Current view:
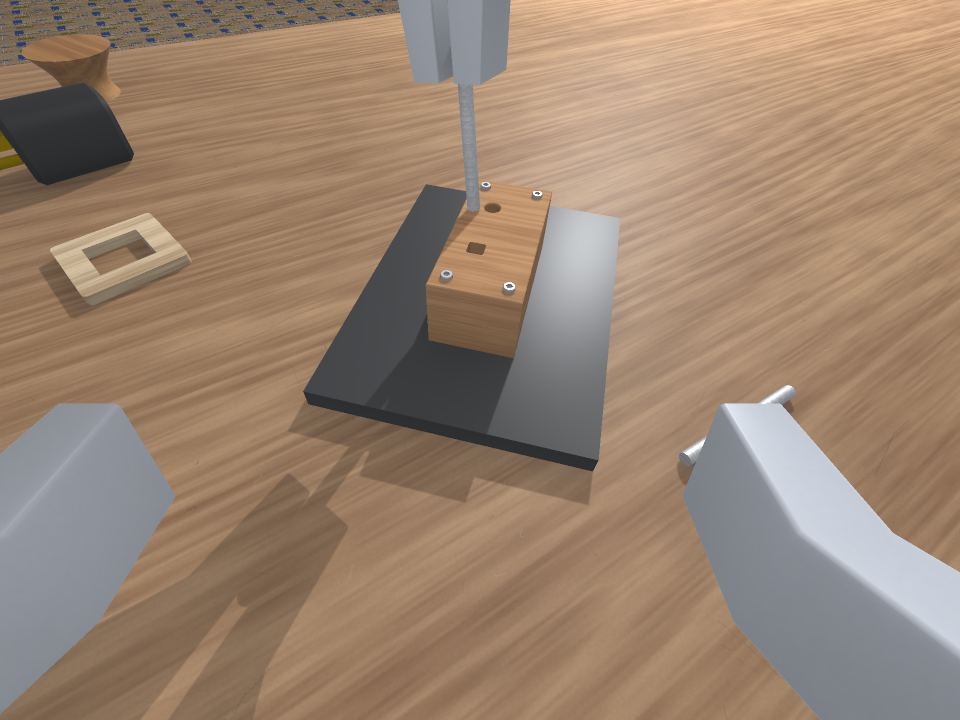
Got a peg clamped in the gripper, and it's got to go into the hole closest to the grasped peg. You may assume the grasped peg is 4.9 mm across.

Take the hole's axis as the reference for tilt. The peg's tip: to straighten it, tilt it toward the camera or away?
Away, by 9°.

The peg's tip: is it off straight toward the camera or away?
Toward, by 9°.

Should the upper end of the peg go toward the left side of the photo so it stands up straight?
No

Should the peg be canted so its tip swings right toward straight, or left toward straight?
Left

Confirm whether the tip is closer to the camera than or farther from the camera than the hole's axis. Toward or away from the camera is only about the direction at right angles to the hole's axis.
closer
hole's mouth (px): (492, 207)
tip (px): (473, 208)
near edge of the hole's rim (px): (492, 212)
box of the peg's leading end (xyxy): [467, 205, 480, 211]
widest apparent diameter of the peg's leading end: 13 px
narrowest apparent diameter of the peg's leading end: 5 px
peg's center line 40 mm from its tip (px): (465, 91)
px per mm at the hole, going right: 2.6
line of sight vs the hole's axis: 57°
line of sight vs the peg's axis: 66°
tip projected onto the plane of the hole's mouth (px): (473, 209)
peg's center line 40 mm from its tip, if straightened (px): (478, 98)
